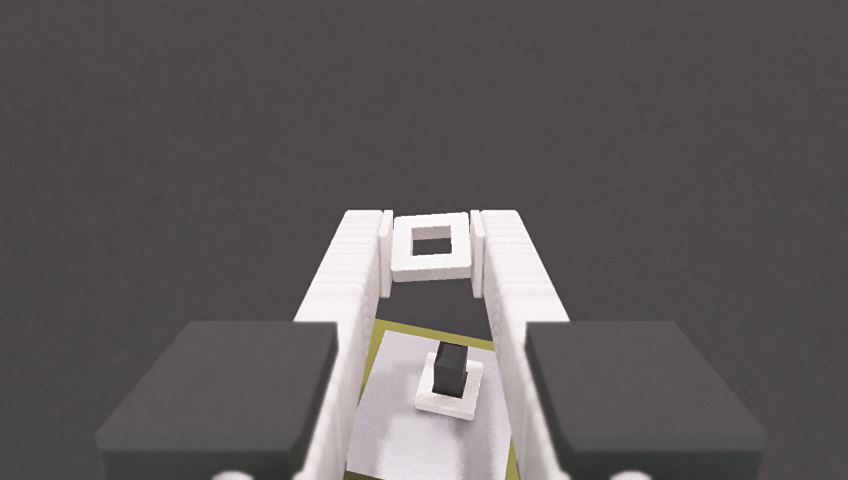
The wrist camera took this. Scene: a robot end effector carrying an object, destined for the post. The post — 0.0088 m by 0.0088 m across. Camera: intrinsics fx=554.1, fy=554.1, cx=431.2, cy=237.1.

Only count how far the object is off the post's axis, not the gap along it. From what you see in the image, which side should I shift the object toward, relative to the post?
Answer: The right
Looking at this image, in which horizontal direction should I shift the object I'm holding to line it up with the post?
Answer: To the right.
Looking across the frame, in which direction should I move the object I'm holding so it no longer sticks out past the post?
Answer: To the right.
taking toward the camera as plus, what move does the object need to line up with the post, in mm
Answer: +1.5 mm
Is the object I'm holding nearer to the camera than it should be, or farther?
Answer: It's farther than it should be.
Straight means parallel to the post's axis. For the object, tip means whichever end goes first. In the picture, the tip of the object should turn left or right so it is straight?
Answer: left
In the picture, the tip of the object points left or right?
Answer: right
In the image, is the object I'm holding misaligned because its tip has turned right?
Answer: Yes
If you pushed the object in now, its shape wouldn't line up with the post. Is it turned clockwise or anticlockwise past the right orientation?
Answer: It's turned anticlockwise past it.
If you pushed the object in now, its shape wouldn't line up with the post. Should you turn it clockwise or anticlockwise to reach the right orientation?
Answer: Turn it clockwise.
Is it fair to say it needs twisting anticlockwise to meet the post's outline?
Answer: No
